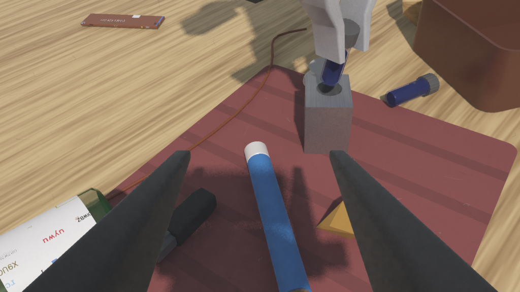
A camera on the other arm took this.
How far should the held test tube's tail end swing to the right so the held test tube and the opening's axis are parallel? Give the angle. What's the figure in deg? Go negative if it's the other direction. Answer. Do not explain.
-10

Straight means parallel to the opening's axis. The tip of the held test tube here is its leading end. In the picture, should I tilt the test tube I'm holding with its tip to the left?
No

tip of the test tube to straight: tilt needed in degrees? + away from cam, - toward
-8°

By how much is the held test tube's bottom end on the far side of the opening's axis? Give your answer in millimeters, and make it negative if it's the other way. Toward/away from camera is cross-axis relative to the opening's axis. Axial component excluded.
-1

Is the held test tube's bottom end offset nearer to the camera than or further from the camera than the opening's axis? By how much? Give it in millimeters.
1 mm nearer

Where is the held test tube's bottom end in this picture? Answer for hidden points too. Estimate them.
x=329, y=79

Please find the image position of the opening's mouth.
x=329, y=88

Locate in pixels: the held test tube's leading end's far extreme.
x=330, y=74

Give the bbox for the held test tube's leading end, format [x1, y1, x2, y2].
[320, 73, 338, 86]

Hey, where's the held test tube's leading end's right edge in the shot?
x=338, y=81

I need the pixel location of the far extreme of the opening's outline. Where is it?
x=329, y=81

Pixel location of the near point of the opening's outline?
x=328, y=95

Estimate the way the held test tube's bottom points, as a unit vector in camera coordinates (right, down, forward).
[-0.11, 0.61, 0.78]

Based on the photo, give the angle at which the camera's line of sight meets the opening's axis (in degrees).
55

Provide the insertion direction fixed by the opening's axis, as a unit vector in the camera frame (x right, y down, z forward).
[0.05, 0.74, 0.67]

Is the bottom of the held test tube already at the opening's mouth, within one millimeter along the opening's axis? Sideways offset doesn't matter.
no

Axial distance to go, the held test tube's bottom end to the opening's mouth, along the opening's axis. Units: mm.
7 mm

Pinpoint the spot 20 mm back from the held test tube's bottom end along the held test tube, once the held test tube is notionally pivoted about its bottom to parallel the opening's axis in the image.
x=331, y=52

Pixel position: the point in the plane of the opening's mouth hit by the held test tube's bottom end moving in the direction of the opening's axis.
x=328, y=89
